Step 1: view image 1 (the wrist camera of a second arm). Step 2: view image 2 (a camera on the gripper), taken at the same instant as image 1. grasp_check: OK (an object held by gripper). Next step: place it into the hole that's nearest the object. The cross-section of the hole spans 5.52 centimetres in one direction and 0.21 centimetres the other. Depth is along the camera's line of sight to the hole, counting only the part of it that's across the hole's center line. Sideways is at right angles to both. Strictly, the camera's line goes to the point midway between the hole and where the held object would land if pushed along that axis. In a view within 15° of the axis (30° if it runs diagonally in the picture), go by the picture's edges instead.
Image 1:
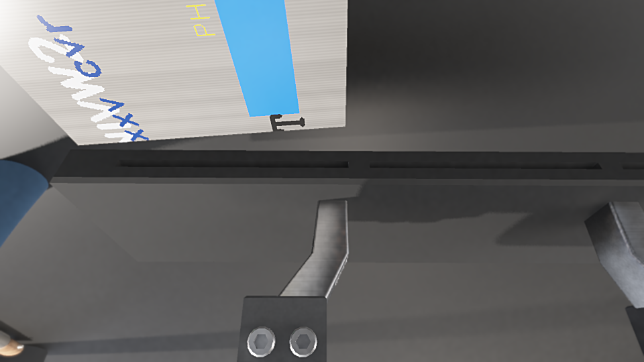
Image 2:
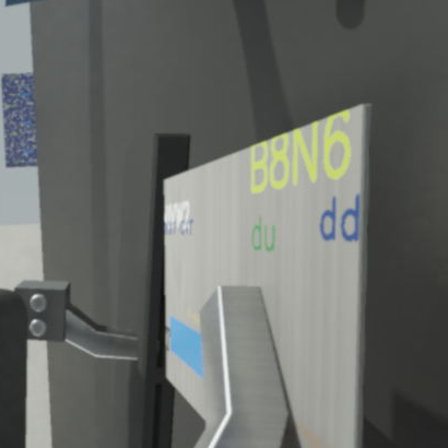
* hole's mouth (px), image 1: (232, 163)
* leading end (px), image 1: (211, 134)
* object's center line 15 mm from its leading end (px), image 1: (182, 71)
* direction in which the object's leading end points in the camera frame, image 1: [0.05, 0.58, 0.81]
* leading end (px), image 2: (167, 280)
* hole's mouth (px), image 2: (165, 278)
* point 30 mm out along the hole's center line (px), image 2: (197, 295)
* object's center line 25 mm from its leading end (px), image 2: (194, 291)
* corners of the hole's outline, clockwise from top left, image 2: (166, 184), (174, 184), (163, 367), (156, 366)
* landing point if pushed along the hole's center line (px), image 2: (155, 274)
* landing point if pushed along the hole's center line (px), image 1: (226, 172)
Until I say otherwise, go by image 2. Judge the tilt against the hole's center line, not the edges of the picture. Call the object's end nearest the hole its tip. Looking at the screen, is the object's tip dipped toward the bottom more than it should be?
Yes
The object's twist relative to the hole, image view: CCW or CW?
CCW
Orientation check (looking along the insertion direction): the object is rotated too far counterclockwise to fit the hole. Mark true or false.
True
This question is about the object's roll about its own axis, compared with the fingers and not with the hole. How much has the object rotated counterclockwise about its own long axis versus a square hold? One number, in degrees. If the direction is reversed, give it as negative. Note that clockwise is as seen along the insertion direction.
3.0
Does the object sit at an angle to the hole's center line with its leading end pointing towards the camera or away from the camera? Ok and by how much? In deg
2.4° away
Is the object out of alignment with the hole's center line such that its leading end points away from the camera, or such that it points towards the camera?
away
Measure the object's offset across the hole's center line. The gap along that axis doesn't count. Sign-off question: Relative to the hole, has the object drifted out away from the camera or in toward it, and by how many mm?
In toward the camera, 3 mm
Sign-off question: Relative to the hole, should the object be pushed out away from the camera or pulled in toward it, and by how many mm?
Out away from the camera, 3 mm
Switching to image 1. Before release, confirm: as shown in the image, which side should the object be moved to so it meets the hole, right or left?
Right
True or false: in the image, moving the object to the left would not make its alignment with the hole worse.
False
